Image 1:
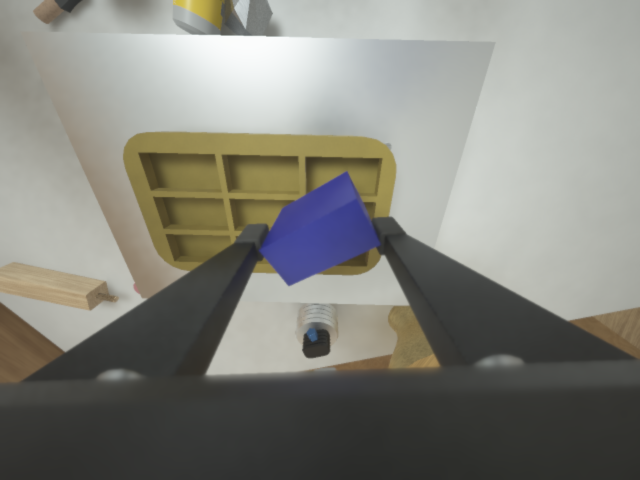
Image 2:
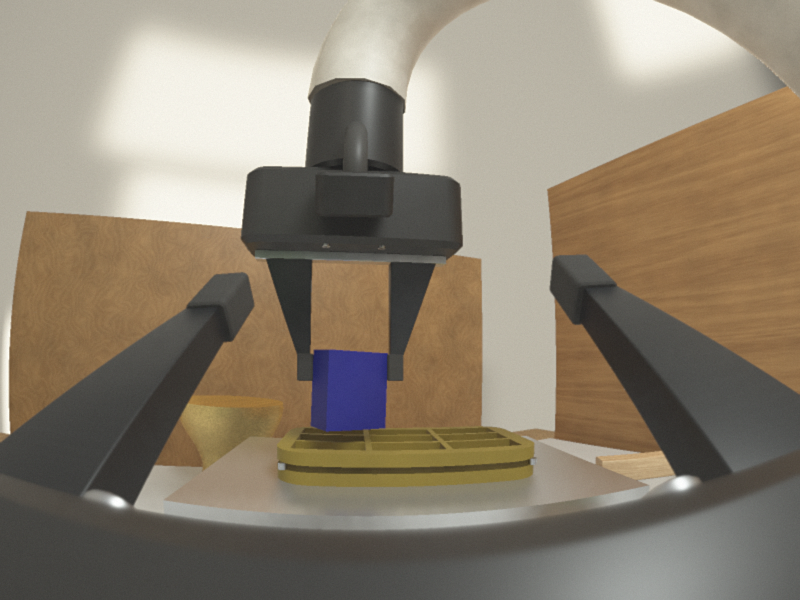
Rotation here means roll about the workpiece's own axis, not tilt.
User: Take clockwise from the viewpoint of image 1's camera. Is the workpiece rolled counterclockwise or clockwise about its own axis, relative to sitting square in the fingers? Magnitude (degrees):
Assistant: counterclockwise, 27°
